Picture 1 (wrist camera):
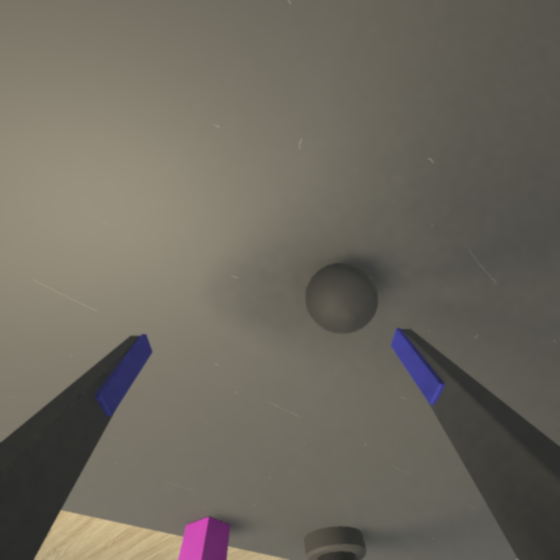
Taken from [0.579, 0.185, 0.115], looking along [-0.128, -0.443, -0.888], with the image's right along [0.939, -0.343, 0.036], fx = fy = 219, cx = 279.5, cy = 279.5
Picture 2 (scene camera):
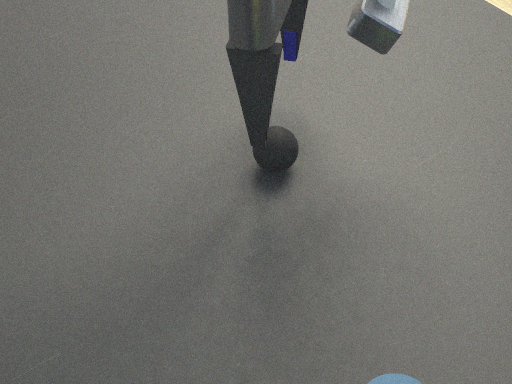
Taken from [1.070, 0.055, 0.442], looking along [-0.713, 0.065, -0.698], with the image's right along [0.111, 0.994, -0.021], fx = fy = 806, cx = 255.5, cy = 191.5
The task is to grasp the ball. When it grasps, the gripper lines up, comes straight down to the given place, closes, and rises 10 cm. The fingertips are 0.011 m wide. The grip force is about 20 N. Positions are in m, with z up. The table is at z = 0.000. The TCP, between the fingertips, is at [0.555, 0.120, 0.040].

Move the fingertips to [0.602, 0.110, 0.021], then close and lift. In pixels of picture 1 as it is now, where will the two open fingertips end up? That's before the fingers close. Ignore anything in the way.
[258, 303] and [467, 299]

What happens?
It's held firmly, and lifts cleanly.

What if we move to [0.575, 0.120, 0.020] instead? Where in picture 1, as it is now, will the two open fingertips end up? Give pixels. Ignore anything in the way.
[203, 303] and [413, 299]

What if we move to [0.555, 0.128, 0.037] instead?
[141, 324] and [387, 319]

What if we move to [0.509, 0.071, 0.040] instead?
[132, 426] and [323, 419]
